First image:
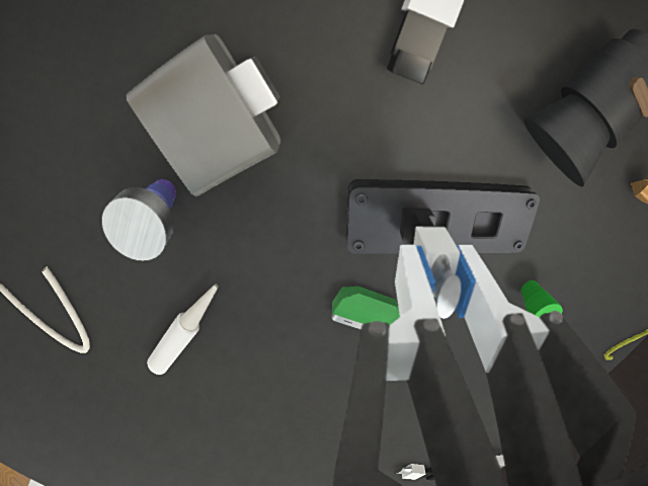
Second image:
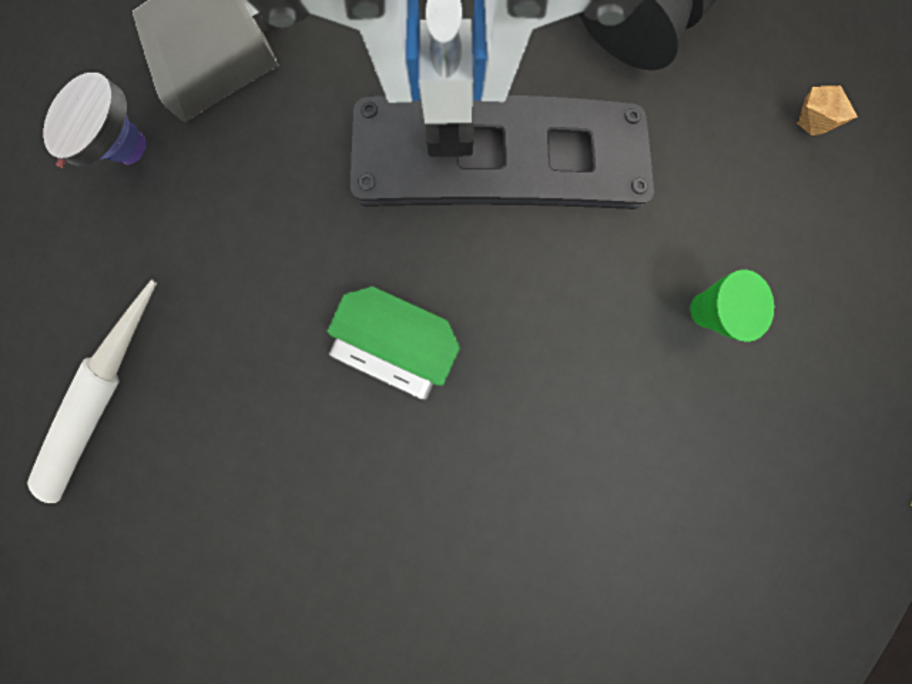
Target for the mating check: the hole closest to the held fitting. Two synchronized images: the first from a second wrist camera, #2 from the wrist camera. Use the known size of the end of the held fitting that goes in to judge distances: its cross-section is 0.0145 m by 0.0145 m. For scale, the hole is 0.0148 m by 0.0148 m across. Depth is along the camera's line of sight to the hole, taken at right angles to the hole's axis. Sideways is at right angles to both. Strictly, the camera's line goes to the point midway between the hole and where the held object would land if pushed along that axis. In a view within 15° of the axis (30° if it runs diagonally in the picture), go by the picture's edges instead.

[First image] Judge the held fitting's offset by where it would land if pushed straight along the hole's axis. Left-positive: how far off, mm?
8 mm

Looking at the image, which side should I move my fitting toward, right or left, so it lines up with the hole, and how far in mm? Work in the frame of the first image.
Right, 8 mm

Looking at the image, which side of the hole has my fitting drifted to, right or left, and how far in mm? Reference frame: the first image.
Left, 8 mm

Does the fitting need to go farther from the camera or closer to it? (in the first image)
Farther from the camera, by 7 mm.

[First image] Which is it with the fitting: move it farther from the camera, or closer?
Move it farther from the camera, 7 mm.

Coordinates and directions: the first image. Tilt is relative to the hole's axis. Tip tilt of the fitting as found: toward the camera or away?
As found, the tip is tilted 6° away from the camera.

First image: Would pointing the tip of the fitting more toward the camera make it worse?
No
